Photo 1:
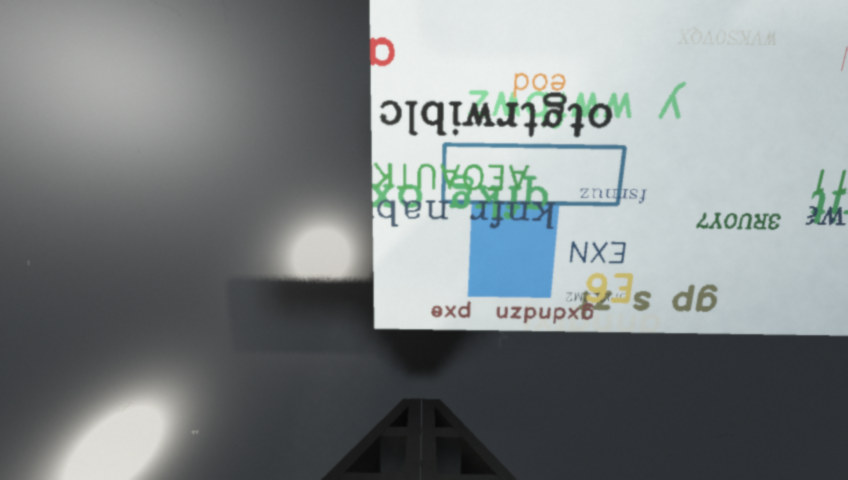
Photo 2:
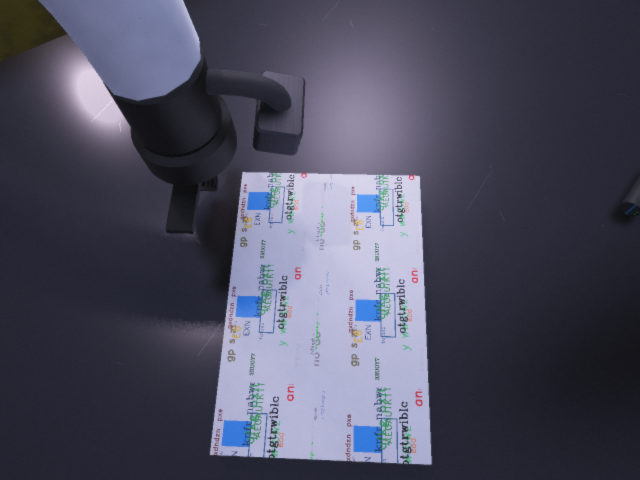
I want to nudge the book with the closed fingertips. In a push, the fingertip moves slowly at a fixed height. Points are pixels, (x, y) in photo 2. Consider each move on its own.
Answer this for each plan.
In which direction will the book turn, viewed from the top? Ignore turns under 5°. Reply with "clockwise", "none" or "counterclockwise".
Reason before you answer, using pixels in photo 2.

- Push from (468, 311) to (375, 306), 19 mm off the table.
Center of mass: (325, 305)
The line of the push goes through the center of mass.
That leaves almost no lever to turn it.
Answer: none

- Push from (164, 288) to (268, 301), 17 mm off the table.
Center of mass: (325, 305)
Looking along the push, its line passes 3 mm right of the center of mass.
That leaves almost no lever to turn it.
Answer: none

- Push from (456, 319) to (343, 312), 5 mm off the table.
Center of mass: (325, 305)
Looking along the push, its line passes 3 mm left of the center of mass.
That leaves almost no lever to turn it.
Answer: none
